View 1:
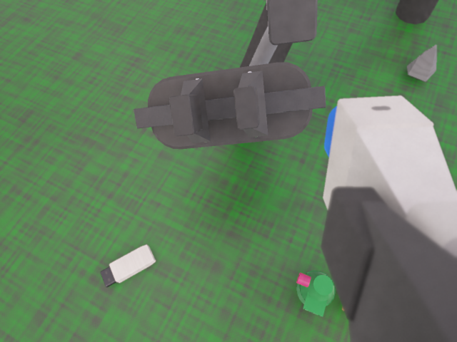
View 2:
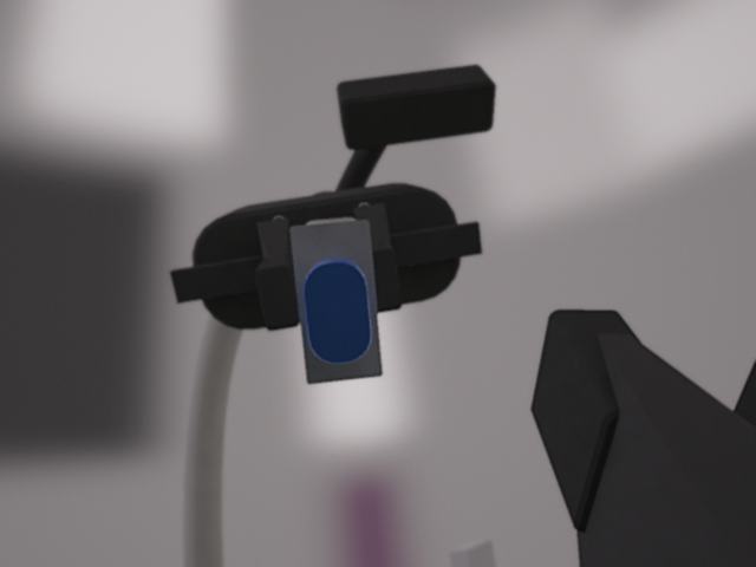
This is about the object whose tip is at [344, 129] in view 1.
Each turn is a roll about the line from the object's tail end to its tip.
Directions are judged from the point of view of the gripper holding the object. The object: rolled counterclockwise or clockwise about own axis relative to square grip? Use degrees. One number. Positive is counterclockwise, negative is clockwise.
4

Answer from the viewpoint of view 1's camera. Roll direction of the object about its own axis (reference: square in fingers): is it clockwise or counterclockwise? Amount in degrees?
4 degrees counterclockwise

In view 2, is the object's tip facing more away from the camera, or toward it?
Toward

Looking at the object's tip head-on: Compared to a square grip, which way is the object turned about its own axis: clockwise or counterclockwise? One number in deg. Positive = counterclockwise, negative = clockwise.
-4

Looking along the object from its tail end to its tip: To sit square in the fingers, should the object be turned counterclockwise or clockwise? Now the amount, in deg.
4 degrees clockwise
